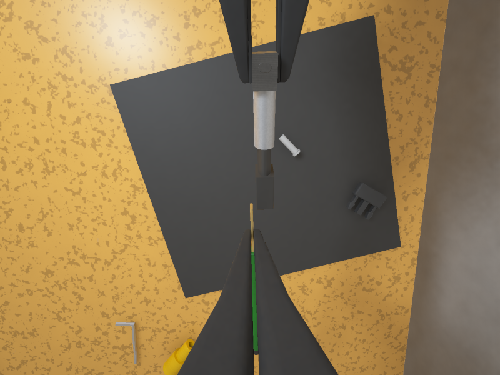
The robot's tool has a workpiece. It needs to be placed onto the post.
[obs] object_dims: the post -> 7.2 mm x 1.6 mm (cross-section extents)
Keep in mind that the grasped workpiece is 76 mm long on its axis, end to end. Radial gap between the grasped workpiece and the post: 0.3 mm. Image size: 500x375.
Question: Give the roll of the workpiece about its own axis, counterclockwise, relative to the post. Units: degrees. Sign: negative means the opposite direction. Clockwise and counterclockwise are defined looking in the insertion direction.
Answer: -2
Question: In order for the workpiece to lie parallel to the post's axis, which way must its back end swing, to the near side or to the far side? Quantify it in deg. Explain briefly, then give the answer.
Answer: If it were straight, the workpiece would be seen about 62° from end-on
It's seen about 55° from end-on
Its back end leans 62 - 55 = 7° to the near side, so its leading end points to the far side
Final answer: Far side, 7°
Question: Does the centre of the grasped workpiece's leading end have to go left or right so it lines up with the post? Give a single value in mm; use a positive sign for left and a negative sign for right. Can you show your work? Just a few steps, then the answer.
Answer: Leading end at [264, 201], post at [251, 206]
Gap along the axis ≈ 1.6 mm
Pushed straight on, it lands at [264, 204]
Its miss has a component of 13.1 px right
Scale that way ≈ 1.72 px/mm
Offset = 13.1 / 1.72 = 7.6 mm
Final answer: +7.6
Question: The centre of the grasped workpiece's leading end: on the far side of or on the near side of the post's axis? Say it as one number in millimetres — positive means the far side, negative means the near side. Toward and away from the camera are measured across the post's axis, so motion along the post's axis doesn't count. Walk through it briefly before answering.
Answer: Leading end at [264, 201], post at [251, 206]
Gap along the axis ≈ 1.6 mm
Pushed straight on, it lands at [264, 204]
Its miss has a component of 1.9 px to the far side
Scale that way ≈ 0.83 px/mm
Offset = 1.9 / 0.83 = 2.3 mm
Final answer: +2.3
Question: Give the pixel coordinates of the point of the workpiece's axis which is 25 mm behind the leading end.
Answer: [264, 163]
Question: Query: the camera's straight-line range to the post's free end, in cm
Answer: 14.0 cm
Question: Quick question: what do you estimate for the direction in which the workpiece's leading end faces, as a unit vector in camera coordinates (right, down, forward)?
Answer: [0.03, 0.85, 0.52]
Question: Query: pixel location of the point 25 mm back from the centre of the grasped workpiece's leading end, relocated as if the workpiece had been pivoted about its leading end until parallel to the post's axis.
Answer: [263, 161]
